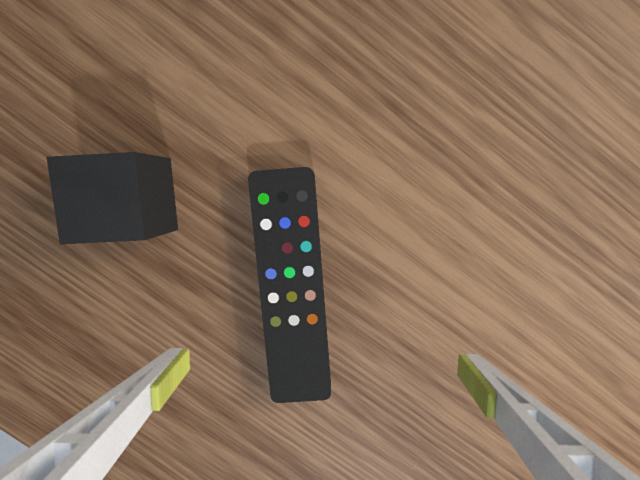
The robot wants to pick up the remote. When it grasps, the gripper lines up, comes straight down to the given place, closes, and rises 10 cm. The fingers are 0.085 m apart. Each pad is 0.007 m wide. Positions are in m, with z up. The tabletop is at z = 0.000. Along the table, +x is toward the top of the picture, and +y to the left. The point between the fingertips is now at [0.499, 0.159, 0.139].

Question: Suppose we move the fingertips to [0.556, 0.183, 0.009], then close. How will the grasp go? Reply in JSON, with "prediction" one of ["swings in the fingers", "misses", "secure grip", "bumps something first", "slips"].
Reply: {"prediction": "secure grip"}

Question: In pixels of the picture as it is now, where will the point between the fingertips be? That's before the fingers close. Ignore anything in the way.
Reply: [285, 183]

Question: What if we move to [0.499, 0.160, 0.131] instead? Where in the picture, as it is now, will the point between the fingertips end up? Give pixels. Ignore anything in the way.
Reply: [317, 350]

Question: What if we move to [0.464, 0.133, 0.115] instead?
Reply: [389, 418]

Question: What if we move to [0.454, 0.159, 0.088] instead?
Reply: [323, 401]

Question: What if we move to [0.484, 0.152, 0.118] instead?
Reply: [341, 375]

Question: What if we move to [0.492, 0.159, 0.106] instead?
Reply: [323, 341]

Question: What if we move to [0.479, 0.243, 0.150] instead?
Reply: [42, 442]

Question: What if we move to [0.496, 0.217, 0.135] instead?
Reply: [148, 365]

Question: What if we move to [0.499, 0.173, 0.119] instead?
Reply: [283, 336]
